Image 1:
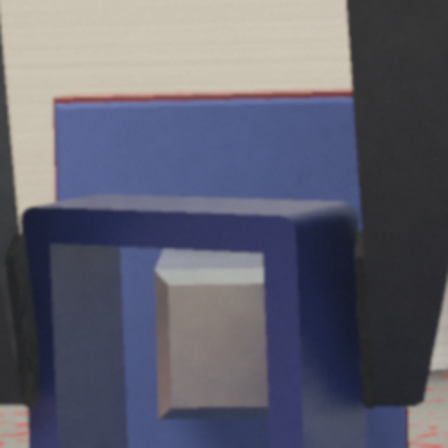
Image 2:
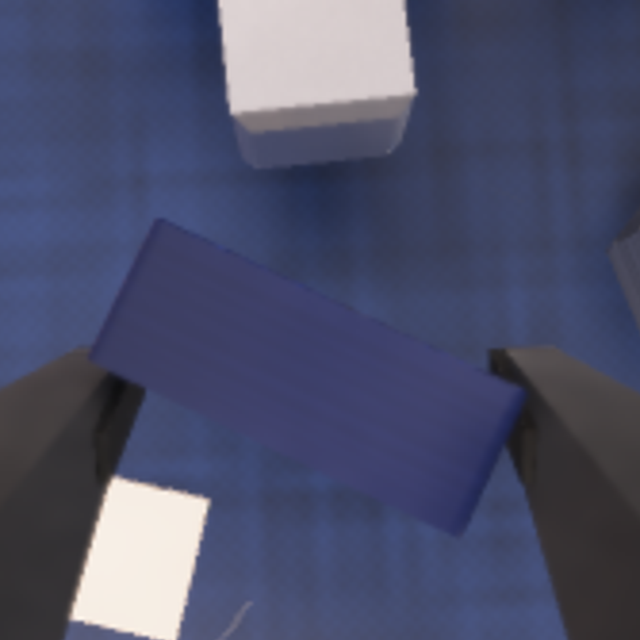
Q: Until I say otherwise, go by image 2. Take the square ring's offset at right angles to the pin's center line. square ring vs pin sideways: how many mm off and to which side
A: 0.7 mm, left
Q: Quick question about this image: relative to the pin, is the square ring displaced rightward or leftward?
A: It's displaced leftward.
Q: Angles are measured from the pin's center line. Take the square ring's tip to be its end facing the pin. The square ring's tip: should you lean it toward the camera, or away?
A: away
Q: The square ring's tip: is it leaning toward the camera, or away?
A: toward
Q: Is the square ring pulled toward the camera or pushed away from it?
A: pulled
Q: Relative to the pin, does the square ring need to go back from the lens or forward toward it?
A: Back from the lens, 1.3 mm.
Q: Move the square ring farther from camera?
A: Yes
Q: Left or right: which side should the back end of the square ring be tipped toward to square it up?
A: Right
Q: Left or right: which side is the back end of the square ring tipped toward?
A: Left
